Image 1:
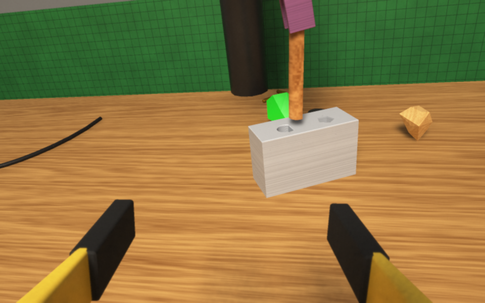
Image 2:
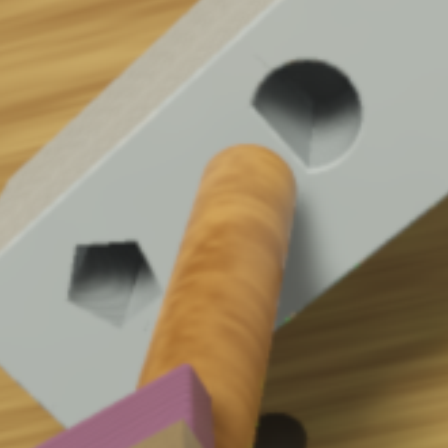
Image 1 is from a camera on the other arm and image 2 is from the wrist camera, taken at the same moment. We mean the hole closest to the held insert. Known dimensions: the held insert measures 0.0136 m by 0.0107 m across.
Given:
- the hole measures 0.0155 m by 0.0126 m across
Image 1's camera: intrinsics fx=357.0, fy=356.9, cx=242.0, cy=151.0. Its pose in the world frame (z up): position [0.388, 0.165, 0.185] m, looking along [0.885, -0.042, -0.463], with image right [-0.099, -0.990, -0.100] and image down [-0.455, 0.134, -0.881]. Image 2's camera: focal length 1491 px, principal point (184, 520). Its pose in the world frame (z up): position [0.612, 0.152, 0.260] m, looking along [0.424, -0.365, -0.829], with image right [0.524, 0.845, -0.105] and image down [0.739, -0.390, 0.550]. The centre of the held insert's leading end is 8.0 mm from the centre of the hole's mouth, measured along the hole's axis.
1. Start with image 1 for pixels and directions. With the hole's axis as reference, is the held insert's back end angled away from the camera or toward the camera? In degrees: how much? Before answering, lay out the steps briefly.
If it were straight, the held insert would be seen about 67° from end-on
It's seen about 69° from end-on
Its back end leans 69 - 67 = 2° away from the camera, so its leading end points toward the camera
So: Away, 2 degrees
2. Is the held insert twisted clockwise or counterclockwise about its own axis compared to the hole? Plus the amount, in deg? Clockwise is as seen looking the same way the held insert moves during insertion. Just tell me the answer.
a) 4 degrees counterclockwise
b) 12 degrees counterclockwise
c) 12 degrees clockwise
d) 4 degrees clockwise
c
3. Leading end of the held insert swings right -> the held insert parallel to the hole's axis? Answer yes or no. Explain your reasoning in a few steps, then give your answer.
Leading end at (296, 117)
50 mm back along its center line: (297, 58)
If it were straight, that would be at (294, 59)
The difference has a component of 2.7 px right
At about 1.26 px/mm, that's 2.7 / 1.26 = 2.1 mm
Its back end leans asin(2.1 / 50) = 2° that way, so its leading end points left
So: Yes
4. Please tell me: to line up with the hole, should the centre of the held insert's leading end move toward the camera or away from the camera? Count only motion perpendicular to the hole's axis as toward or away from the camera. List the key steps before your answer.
Image 1: leading end at (296, 117), hole at (285, 128)
Image 2: leading end at (248, 190), hole at (306, 116)
Let g be the gap along the axis, d the offset away from image 1's camera, and s the offset to the right in image 1
s ≈ 9.7 mm
In image 1 it looks 9.3 mm out along the axis: 0.91 g + 0.41 d - 0.01 s = 9.3
In image 2 it looks 10.5 mm out along the axis: 0.32 g + 0.87 d + 0.38 s = 10.5
Solving: g = 8.1 mm, d = 4.8 mm
So: Toward
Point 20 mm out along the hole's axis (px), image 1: (284, 106)
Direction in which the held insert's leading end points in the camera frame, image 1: [0.05, 0.90, 0.44]
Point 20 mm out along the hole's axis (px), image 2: (300, 167)
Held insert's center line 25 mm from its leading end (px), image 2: (228, 272)
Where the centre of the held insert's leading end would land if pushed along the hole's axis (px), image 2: (252, 170)
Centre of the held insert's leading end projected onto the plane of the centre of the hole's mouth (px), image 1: (296, 125)
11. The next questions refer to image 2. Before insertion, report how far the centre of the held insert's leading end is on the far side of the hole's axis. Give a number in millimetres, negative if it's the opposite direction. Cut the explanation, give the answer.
8.7
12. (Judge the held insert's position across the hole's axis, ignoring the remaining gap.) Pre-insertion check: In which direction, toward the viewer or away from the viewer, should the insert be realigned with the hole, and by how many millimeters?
Toward the viewer, 8.7 mm
